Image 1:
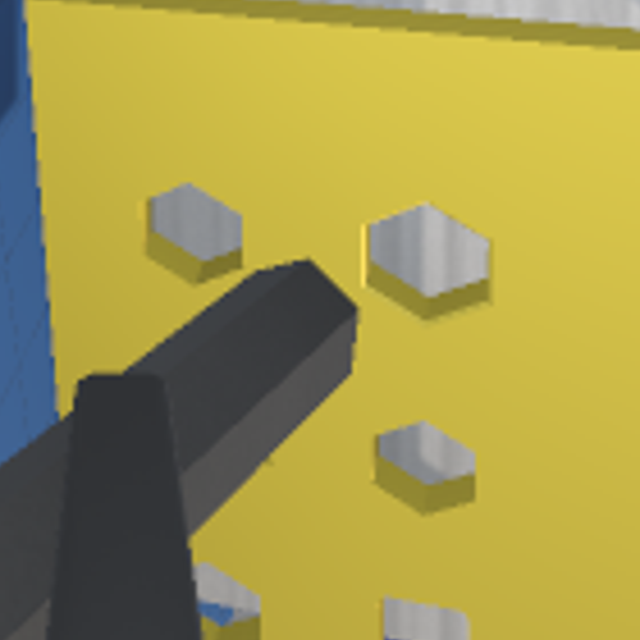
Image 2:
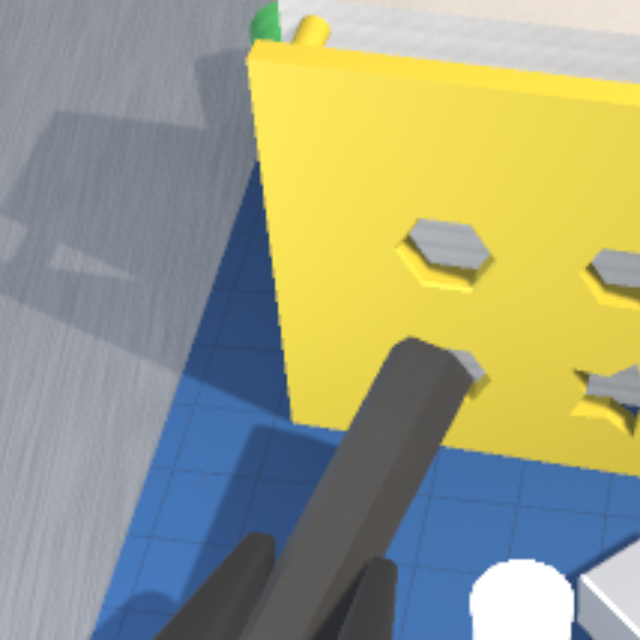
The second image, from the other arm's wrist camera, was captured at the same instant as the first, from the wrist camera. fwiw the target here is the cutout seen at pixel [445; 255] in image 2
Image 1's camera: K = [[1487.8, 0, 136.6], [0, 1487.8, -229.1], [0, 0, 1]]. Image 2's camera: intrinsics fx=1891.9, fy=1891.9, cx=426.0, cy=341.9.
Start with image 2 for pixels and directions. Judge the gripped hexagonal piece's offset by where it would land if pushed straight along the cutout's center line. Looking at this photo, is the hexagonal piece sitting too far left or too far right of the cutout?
It's sitting too far right.
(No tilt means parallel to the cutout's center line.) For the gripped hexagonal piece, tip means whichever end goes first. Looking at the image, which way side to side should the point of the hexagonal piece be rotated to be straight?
Left
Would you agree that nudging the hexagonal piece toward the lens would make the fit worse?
No
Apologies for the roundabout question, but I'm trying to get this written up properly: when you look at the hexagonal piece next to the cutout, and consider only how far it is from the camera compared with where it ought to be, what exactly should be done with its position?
Move it closer to the camera
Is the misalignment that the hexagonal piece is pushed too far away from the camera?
Yes
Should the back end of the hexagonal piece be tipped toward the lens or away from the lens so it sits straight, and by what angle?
Toward the lens, 17.7°
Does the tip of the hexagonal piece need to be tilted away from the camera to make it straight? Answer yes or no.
yes
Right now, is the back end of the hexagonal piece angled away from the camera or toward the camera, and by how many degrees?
Away from the camera, 17.7 degrees
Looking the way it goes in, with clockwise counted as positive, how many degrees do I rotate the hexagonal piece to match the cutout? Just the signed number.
-3.5
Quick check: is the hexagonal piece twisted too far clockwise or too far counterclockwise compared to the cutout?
clockwise
